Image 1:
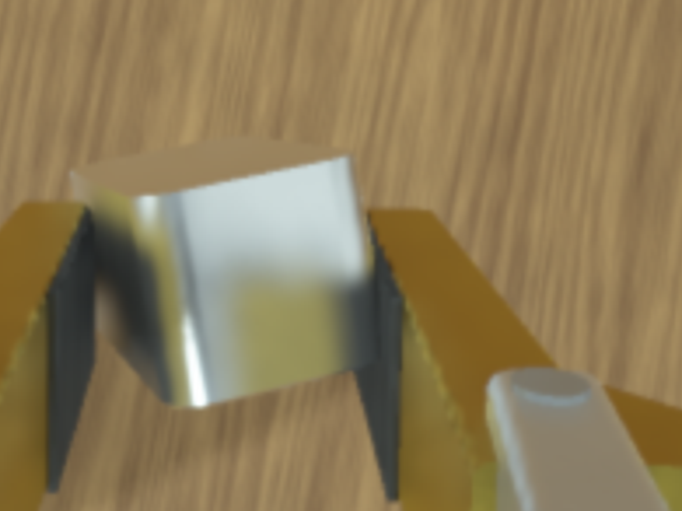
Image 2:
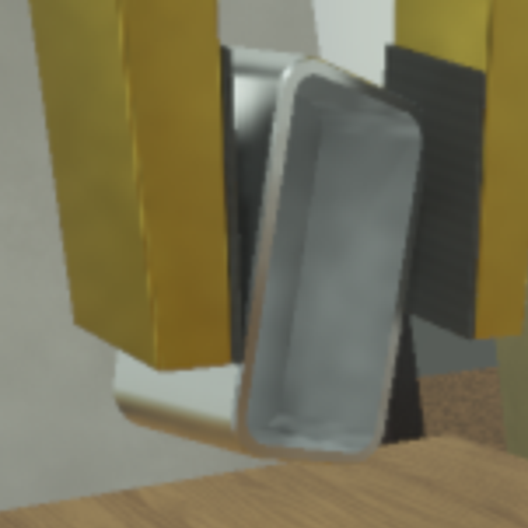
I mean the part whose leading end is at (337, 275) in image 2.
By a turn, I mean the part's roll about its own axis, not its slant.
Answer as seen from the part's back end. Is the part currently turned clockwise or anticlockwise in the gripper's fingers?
Anticlockwise
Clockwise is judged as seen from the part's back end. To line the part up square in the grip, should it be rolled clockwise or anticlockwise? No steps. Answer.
Clockwise
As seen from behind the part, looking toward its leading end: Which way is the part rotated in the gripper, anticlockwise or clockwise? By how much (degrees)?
Anticlockwise, 16°
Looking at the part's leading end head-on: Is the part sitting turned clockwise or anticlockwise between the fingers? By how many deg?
Clockwise, 16°
